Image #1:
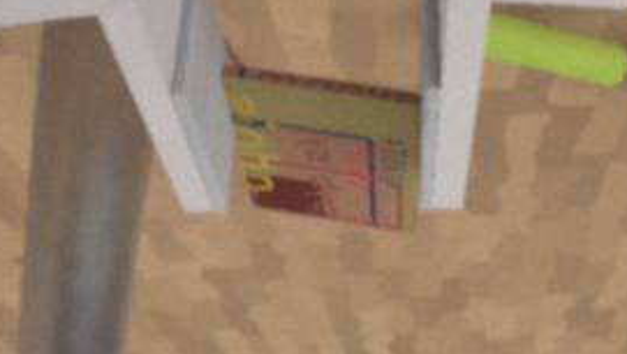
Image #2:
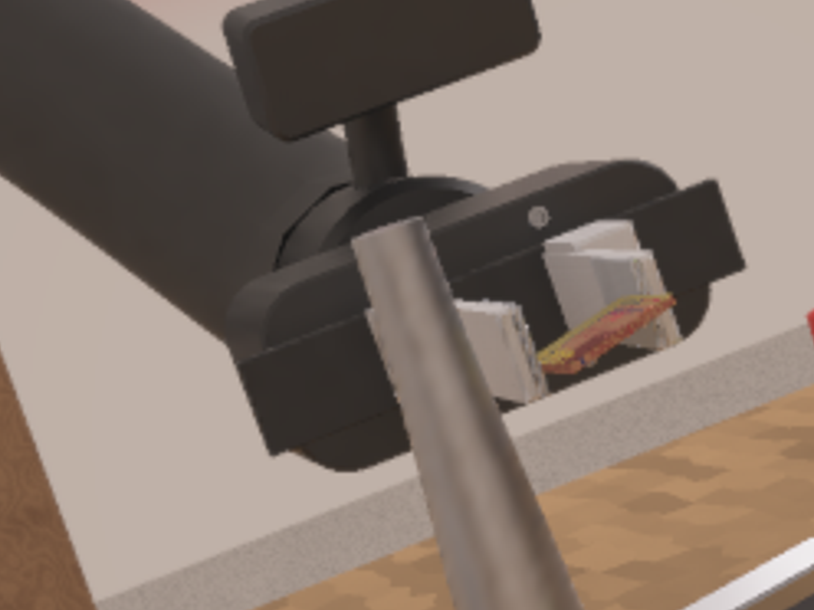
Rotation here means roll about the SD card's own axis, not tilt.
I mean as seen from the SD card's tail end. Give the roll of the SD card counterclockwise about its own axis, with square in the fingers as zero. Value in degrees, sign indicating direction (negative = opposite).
-12
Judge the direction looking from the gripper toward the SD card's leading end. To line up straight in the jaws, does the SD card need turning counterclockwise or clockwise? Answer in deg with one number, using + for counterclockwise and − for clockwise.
12
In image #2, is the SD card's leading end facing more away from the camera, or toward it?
Toward
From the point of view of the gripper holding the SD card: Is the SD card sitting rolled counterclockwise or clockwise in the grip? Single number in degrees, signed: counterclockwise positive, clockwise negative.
-12
